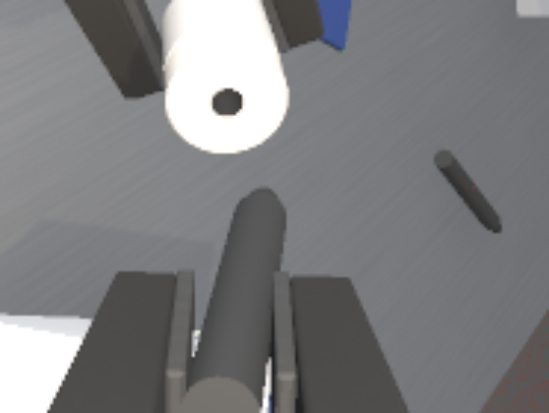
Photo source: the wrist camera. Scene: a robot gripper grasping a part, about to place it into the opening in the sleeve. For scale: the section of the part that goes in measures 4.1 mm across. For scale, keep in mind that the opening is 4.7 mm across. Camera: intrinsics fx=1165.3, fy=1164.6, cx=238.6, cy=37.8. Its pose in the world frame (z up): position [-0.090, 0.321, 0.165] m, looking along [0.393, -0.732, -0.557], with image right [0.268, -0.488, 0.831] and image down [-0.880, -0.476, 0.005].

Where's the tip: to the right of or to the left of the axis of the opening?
right

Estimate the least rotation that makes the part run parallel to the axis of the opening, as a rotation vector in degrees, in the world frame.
[12, -2, 16]

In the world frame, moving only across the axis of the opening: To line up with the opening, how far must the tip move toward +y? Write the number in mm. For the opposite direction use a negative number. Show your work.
Move to the right ≈ -2.5 mm, along [0.42, -0.41, 0.81]
Move further from the camera ≈ -4.3 mm, along [-0.55, -0.82, -0.13]
y: -2.5 × -0.41 + -4.3 × -0.82 = 4.6 mm
Answer: 4.6

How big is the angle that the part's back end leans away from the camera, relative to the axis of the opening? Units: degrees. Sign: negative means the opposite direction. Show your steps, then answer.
If it were straight, the part would be seen about 36° from end-on
It's seen about 18° from end-on
Its back end leans 36 - 18 = 18° nearer to the camera, so its tip points further from the camera
Answer: -18

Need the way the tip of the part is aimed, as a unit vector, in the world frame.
[0.56, -0.68, -0.48]

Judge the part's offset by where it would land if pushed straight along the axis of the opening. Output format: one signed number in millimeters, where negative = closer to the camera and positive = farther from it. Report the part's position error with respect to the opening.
4.3

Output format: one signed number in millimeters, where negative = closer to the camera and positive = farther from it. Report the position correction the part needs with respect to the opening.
-4.3

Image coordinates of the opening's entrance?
(227, 102)

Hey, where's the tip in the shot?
(263, 202)

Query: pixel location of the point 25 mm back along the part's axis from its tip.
(248, 274)

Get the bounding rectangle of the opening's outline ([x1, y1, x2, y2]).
[210, 88, 243, 117]

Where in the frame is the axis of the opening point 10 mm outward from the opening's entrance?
(233, 140)

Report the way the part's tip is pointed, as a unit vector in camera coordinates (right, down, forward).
[0.08, -0.17, 0.98]

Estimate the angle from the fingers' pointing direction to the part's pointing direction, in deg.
7

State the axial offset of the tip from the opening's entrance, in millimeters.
19.1

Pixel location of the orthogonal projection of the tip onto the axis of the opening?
(239, 178)

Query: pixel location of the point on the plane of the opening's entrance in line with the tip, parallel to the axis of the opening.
(249, 125)

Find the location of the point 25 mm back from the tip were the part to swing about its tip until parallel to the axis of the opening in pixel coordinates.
(287, 333)

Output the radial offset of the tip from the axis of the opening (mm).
5.0
